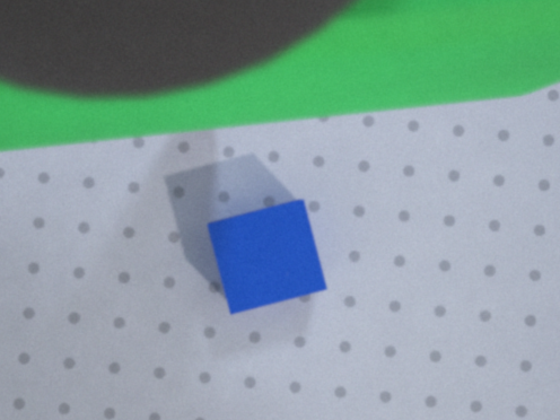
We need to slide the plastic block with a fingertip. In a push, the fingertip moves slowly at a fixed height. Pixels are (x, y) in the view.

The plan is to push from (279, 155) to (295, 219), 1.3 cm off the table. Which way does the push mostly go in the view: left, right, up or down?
down

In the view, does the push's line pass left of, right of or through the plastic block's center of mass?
Right of it

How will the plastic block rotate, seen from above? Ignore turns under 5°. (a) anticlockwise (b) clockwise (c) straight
b
